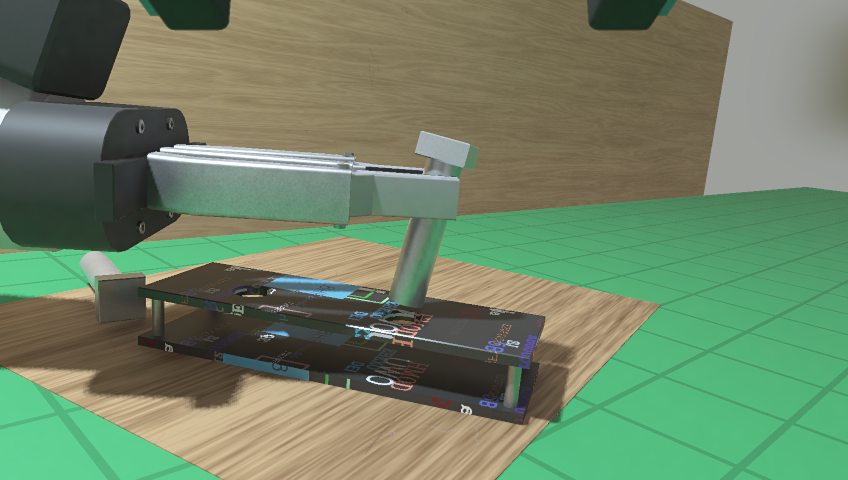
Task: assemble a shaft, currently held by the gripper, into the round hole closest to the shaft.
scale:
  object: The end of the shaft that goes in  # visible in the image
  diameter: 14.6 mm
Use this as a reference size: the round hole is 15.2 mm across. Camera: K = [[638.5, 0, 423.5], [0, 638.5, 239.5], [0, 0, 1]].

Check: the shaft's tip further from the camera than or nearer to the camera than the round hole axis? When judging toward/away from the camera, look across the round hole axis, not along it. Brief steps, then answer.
Tip at (405, 301), round hole at (403, 317)
Gap along the axis ≈ 3.7 mm
Pushed straight in, it lands at (404, 310)
Its miss has a component of 6.9 px further from the camera
Scale that way ≈ 0.79 px/mm
Offset = 6.9 / 0.79 = 8.7 mm
Answer: further

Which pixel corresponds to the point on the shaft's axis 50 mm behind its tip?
(439, 182)

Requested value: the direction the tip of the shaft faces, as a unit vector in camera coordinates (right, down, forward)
[-0.27, 0.95, 0.14]

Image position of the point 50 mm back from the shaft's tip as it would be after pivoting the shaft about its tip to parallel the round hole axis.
(415, 178)
